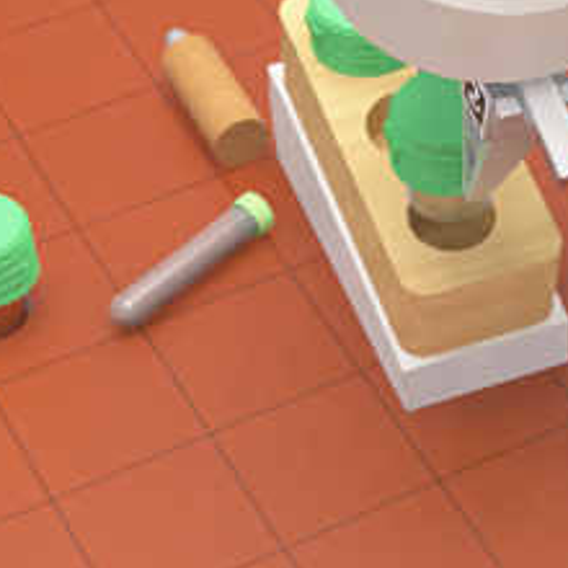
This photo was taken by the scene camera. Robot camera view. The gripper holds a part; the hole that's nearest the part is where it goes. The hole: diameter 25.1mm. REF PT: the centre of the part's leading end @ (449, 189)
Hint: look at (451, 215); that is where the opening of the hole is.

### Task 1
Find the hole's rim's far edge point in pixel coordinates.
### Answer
(453, 179)

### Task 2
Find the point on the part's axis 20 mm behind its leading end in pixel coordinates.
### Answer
(451, 144)

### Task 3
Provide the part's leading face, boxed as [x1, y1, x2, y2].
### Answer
[407, 157, 491, 223]

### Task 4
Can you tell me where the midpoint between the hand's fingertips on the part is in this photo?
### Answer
(449, 137)

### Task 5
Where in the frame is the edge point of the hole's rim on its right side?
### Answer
(495, 218)

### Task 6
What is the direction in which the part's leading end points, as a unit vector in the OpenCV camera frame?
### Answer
[-0.10, 0.54, 0.84]

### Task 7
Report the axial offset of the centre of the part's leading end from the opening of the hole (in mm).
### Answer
6.7

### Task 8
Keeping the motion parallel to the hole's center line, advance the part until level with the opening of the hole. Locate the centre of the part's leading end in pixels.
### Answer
(448, 204)

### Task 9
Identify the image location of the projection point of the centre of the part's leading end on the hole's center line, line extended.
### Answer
(452, 201)

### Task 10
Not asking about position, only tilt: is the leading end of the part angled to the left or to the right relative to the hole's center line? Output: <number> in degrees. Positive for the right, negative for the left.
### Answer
1

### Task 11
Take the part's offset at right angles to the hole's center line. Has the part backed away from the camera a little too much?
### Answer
Yes

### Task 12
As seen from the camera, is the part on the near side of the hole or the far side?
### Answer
far
